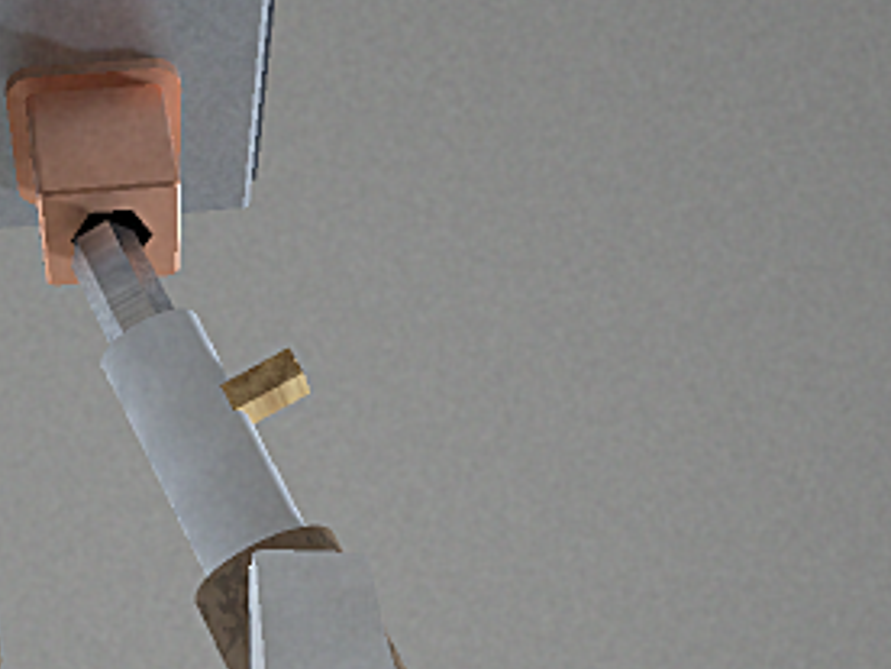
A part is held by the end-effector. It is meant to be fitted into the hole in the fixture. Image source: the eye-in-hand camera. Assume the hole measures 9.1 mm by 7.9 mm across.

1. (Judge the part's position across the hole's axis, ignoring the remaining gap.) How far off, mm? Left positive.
1 mm

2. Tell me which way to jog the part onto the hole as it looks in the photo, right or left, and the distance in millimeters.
Right, 1 millimeter

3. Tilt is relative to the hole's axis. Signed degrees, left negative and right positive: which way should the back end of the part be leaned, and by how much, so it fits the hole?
-15°

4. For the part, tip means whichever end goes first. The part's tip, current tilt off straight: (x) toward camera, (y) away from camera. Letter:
x

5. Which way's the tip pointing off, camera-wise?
Toward the camera.

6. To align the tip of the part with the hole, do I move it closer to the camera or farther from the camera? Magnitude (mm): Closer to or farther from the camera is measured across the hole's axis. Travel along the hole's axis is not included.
0 mm

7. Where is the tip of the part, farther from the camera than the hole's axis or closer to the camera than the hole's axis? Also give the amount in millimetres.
0 mm

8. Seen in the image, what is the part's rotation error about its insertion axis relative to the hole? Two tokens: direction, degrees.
anticlockwise 18

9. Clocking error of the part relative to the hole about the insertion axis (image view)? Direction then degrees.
CCW 18 deg
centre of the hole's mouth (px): (111, 238)
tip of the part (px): (101, 246)
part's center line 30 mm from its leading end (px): (213, 467)
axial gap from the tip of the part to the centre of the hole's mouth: 1 mm
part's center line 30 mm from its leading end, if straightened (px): (136, 480)
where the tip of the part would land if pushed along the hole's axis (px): (100, 239)
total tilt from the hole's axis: 15 degrees
